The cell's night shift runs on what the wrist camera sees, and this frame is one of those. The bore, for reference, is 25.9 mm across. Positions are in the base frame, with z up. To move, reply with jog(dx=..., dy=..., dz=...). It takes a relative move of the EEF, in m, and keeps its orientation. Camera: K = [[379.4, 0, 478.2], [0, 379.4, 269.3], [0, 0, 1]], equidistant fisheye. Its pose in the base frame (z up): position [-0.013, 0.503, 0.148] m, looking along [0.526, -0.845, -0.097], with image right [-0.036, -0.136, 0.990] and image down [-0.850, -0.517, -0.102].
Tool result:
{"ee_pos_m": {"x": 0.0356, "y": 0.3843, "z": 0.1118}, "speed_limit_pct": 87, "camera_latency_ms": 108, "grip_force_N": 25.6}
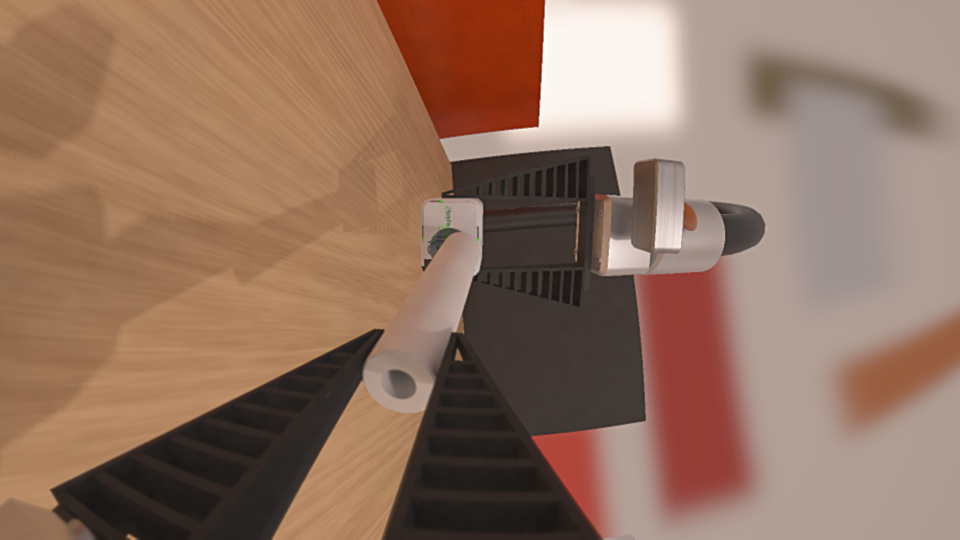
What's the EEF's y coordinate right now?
0.3843

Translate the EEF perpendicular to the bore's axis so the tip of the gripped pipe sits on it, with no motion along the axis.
jog(dx=0.0009, dy=0.0013, dz=-0.0074)

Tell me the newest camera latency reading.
108 ms
